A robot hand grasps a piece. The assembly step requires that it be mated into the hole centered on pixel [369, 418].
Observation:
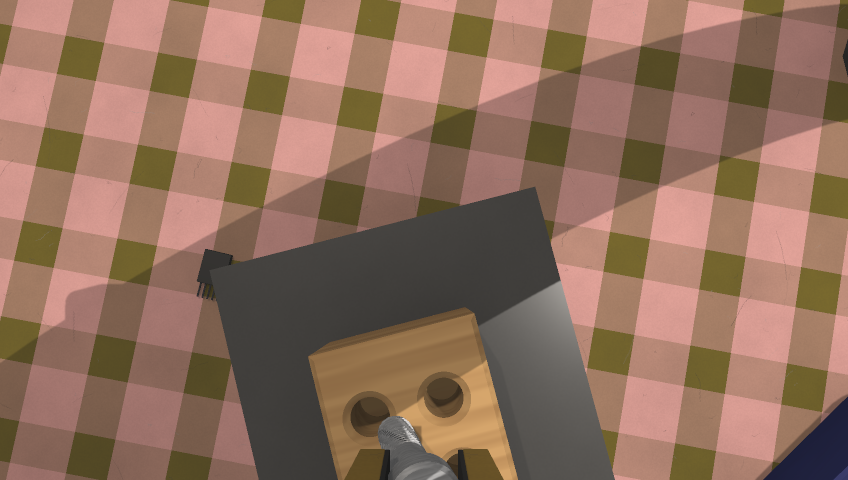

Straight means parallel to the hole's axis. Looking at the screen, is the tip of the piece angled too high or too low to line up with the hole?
Too high

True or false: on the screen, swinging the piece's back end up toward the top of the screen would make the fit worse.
False

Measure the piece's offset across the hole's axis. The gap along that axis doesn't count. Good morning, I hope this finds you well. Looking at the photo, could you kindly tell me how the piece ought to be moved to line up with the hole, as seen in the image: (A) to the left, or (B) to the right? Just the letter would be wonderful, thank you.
A

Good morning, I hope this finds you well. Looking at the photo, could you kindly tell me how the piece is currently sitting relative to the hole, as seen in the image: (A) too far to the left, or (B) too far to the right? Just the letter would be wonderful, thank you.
B

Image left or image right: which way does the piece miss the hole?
Image right

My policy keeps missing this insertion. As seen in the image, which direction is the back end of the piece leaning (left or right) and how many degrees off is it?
Right, 10.3 degrees

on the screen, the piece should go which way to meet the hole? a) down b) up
b

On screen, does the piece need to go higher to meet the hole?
Yes
